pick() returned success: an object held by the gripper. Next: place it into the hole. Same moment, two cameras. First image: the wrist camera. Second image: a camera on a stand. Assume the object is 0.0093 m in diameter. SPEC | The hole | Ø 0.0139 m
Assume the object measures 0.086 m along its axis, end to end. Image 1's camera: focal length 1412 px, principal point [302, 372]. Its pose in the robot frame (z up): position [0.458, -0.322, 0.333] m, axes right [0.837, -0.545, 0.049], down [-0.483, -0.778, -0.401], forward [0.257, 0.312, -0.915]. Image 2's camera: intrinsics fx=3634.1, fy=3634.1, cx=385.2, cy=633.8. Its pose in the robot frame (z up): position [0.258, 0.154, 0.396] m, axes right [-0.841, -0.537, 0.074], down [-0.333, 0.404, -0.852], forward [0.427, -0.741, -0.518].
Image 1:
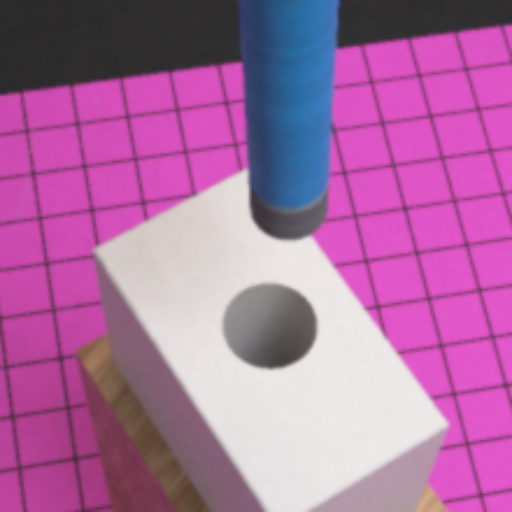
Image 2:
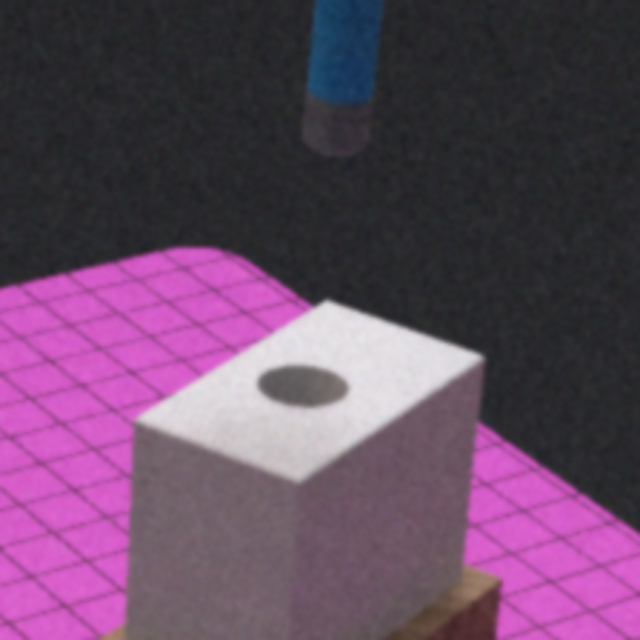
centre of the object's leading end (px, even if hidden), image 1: [288, 210]
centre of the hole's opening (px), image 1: [270, 325]
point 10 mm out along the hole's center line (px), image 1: [272, 294]
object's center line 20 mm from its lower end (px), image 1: [288, 116]
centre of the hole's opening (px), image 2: [302, 385]
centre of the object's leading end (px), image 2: [334, 145]
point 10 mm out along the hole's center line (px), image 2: [307, 325]
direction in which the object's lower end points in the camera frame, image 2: [-0.10, 0.83, 0.54]
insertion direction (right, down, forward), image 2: [-0.07, 0.85, 0.52]
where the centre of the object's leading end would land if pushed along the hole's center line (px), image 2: [317, 379]
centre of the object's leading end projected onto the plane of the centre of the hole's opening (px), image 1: [278, 343]

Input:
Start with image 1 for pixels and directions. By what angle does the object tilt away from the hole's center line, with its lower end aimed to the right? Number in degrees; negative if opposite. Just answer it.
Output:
2

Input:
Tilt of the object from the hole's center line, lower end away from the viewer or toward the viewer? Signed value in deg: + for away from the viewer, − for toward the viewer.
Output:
1

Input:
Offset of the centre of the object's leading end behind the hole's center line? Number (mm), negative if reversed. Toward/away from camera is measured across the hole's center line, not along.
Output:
-2.8

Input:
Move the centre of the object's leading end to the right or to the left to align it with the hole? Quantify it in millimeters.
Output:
left, 1.3 mm

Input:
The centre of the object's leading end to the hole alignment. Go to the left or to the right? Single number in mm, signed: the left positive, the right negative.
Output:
1.3

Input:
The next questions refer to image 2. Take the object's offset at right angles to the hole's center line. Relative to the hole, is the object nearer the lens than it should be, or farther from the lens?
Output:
Farther
